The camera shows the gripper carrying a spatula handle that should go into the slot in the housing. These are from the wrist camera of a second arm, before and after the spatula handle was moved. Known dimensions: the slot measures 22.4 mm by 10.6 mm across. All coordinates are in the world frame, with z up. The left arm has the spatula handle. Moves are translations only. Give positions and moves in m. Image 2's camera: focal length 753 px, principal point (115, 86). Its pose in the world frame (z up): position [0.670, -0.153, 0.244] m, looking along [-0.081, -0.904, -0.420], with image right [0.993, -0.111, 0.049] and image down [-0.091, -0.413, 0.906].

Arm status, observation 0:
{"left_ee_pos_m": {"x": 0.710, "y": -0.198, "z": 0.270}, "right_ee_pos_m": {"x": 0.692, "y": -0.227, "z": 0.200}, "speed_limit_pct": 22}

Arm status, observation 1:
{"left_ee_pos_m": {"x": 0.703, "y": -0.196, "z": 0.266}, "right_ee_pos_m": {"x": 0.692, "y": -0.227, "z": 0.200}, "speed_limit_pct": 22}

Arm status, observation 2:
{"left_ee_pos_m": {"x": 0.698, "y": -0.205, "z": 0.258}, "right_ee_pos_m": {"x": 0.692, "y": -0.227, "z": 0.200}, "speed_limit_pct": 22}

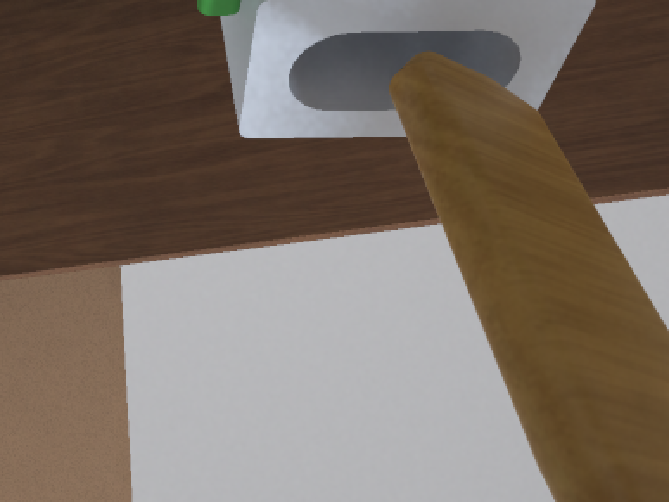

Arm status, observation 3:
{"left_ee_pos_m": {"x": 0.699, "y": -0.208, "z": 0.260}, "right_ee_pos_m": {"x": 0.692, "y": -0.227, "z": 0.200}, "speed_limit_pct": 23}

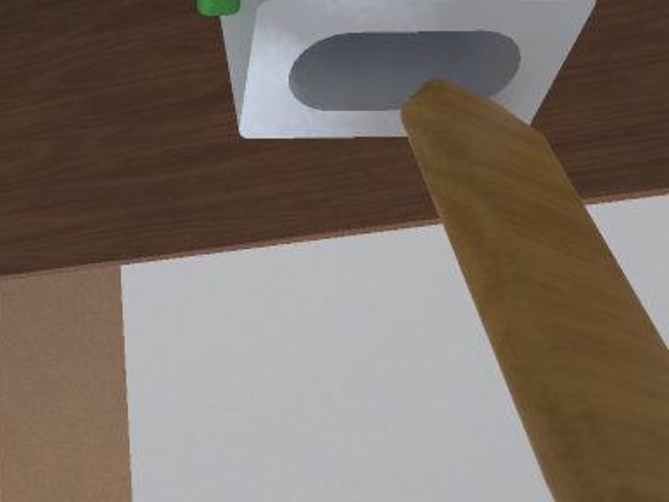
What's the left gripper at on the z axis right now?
0.260
